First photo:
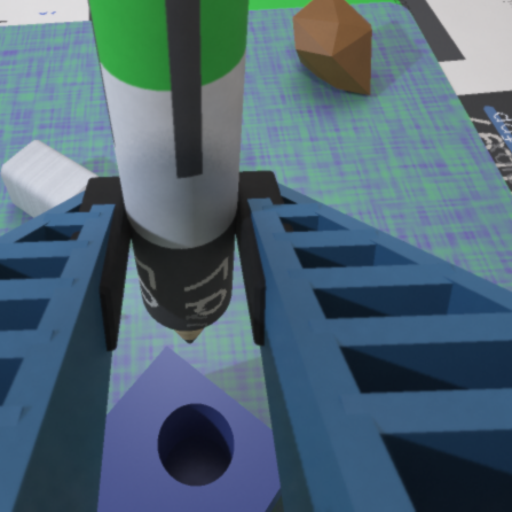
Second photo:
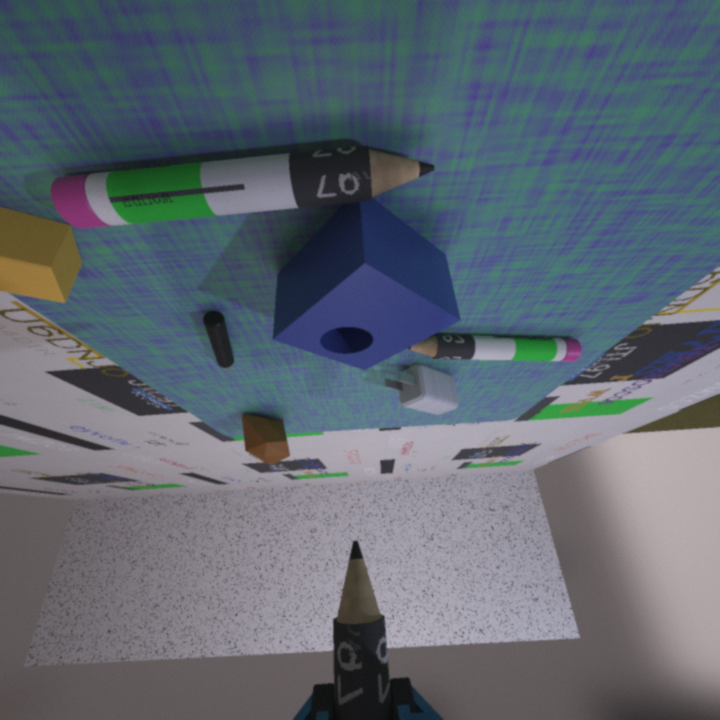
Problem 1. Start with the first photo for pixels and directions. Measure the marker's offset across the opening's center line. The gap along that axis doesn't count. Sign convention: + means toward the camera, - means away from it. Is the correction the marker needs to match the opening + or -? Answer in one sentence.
The correction is -.
